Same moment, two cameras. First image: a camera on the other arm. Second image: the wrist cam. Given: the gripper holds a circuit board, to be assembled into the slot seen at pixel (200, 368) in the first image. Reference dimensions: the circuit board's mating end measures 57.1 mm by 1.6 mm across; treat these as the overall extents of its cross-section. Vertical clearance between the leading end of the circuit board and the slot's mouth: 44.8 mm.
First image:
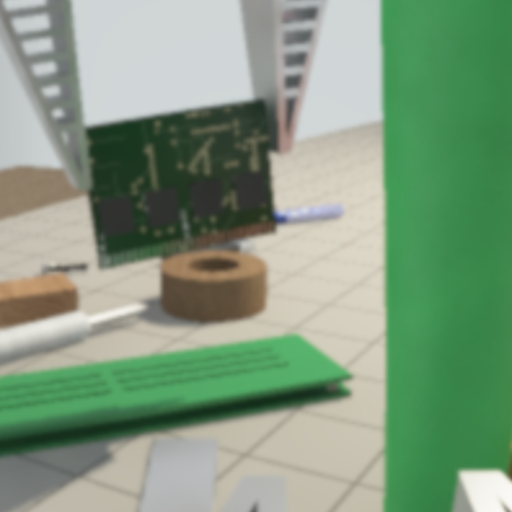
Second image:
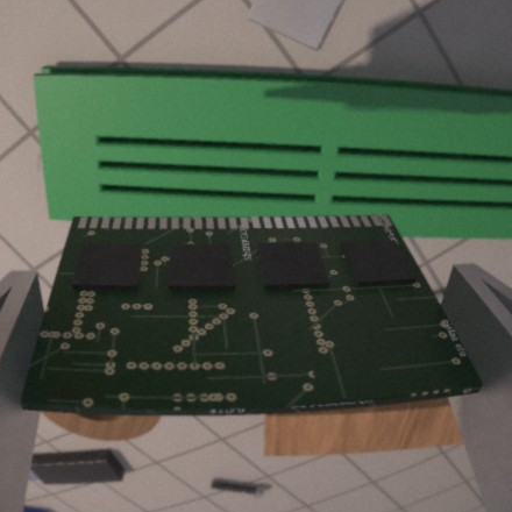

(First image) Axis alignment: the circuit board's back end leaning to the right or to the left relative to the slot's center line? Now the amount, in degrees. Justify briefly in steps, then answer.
Leading end at [190, 250]
30 mm back along its center line: [178, 153]
If it were straight, that would be at [189, 152]
The difference has a component of 10.1 px to the left
At about 3.4 px/mm, that's 10.1 / 3.4 = 3.0 mm
Its back end leans asin(3.0 / 30) = 6° that way, so its leading end points to the right
Answer: 6° left
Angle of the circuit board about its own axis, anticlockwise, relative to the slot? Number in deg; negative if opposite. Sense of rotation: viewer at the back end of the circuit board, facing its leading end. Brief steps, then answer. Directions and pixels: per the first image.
Across its leading end, its midline runs from [102, 269] to [273, 233]
Matched to the slot, that would run from [102, 269] to [273, 233]
So it's rolled about 0°
Answer: 0
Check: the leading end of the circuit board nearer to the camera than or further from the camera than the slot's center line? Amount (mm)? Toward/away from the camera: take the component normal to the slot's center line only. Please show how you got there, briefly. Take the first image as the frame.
The first image: leading end at [190, 250], slot at [200, 368]
The second image: leading end at [235, 220], slot at [208, 170]
Let g be the gap along the axis, d the offset away from the first image's camera, and s the offset to the right in the first image
s ≈ -2.5 mm
In the first image it looks 35.7 mm out along the axis: 0.92 g + 0.39 d = 35.7
In the second image it looks 8.2 mm out along the axis: 0.45 g + 0.87 d - 0.21 s = 8.2
Solving: g = 44.9 mm, d = -14.4 mm
Answer: 14.4 mm nearer
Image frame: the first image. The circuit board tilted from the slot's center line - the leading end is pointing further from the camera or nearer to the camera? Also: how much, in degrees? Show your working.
If it were straight, the circuit board would be seen about 75° from end-on
It's seen about 73° from end-on
Its back end leans 75 - 73 = 2° nearer to the camera, so its leading end points further from the camera
Answer: 2° further
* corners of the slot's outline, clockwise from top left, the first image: [118, 379], [276, 355], [278, 357], [120, 381]
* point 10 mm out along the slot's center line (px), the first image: [200, 340]
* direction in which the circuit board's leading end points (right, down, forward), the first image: [0.09, 0.93, 0.36]
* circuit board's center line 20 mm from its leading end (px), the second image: [246, 291]
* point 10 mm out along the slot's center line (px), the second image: [206, 188]
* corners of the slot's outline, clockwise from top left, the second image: [101, 161], [317, 171], [316, 178], [101, 168]
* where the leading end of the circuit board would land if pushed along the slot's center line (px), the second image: [237, 124]
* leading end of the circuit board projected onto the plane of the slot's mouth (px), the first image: [193, 385]
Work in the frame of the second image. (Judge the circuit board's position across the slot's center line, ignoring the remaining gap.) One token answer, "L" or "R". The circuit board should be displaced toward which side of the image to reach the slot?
L
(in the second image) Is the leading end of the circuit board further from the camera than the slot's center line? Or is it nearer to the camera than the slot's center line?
nearer
